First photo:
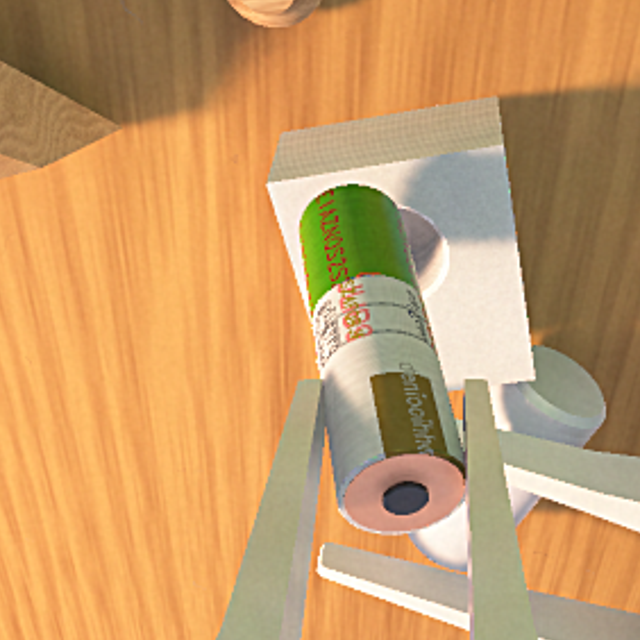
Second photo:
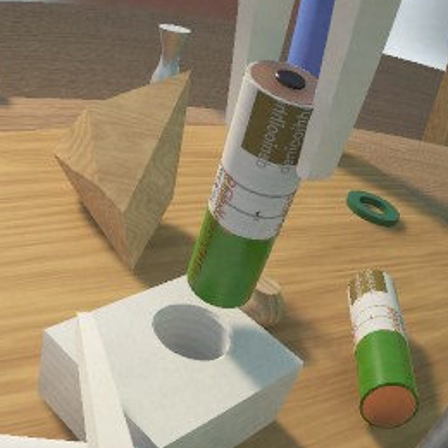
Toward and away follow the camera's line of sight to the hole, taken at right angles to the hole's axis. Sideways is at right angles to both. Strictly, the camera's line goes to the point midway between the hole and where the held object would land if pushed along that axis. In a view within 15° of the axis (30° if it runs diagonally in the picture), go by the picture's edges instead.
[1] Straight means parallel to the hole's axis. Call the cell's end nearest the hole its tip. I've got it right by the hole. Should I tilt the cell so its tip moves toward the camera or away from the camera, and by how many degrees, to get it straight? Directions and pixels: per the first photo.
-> Tip away from the camera, 6°
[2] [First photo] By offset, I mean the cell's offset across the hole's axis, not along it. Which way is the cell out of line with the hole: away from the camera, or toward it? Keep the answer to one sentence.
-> It is out of line toward the camera.
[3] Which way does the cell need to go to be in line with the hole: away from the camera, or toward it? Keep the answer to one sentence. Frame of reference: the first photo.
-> It needs to go away from the camera.
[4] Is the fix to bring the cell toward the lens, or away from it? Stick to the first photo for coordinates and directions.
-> Away from the lens, 11.3 mm.
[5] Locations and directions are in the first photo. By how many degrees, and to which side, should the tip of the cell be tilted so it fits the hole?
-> 11° to the right
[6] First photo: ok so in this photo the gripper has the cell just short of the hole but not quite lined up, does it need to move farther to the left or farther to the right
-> farther to the right
